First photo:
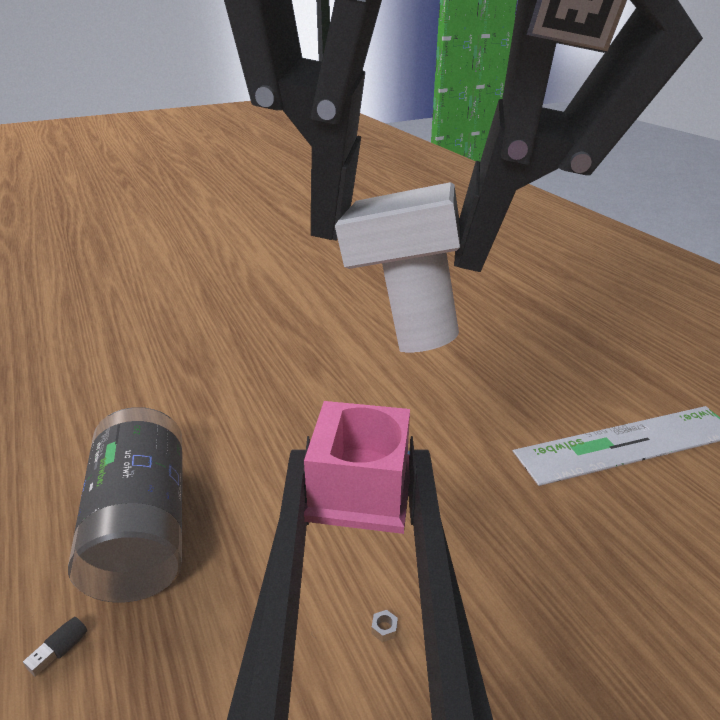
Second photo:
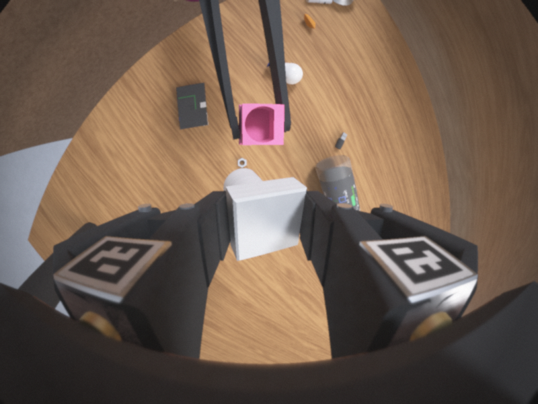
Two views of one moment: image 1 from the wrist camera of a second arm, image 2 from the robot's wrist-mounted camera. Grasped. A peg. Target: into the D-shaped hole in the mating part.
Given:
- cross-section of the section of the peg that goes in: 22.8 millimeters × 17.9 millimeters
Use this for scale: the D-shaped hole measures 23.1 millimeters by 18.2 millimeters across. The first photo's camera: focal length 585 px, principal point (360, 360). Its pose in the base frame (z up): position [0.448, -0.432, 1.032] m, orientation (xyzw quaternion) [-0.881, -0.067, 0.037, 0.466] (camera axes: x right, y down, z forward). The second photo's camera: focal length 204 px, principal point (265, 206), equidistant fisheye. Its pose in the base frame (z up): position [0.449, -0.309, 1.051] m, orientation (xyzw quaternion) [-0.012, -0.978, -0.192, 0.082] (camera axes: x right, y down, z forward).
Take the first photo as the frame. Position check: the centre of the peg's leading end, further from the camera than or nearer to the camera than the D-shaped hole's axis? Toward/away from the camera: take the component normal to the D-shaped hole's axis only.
Further
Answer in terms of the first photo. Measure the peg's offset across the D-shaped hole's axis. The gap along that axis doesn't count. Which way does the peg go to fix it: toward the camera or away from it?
Toward the camera, 35.0 mm.
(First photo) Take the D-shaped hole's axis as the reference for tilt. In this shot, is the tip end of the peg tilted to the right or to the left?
It's tilted to the right.
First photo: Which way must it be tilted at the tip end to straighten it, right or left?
left
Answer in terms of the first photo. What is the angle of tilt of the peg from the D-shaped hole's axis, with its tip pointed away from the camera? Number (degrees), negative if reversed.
-10
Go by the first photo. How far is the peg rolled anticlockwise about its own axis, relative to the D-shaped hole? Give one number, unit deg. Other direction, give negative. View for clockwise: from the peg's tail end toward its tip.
1
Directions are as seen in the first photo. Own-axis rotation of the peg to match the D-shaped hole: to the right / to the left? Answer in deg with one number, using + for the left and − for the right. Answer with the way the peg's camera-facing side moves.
1
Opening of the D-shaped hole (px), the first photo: (360, 433)
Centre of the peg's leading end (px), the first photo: (422, 336)
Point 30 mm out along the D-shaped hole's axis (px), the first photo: (359, 342)
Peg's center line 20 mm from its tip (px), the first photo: (411, 276)
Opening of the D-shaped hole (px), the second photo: (263, 124)
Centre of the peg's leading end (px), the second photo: (242, 186)
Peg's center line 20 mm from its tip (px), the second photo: (253, 202)
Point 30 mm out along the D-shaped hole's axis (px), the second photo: (273, 123)
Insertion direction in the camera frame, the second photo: [-0.17, -0.38, 0.91]
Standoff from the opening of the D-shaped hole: 10.7 mm
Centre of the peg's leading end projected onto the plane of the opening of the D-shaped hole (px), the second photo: (241, 181)
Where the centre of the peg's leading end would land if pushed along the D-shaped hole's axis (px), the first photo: (420, 364)
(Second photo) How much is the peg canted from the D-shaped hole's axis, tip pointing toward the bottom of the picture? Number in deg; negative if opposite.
-8
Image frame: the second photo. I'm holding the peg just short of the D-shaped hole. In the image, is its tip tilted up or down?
Up
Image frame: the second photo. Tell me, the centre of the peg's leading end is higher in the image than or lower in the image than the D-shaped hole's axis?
Lower
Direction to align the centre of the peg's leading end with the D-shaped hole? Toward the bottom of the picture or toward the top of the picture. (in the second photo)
Up
